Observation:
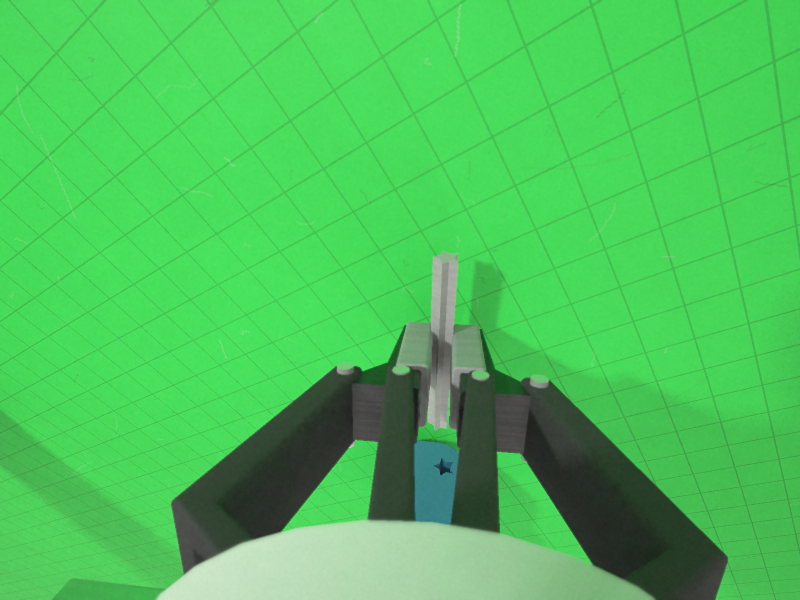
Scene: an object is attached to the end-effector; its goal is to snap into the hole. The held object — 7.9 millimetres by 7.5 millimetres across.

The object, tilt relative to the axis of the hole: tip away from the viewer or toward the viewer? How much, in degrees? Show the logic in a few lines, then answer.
If it were straight, the object would be seen about 38° from end-on
It's seen about 38° from end-on
Its rear end leans 38 - 38 = 0°
Answer: 0°

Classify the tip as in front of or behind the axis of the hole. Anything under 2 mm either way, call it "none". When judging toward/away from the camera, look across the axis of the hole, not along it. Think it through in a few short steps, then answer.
Tip at (438, 422), hole at (444, 466)
Gap along the axis ≈ 28.0 mm
Pushed straight in, it lands at (436, 463)
Its miss has a component of 2.4 px away from the viewer
Scale that way ≈ 2.03 px/mm
Offset = 2.4 / 2.03 = 1.2 mm
Answer: none
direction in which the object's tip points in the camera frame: [0.02, 0.81, 0.59]
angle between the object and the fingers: 72°
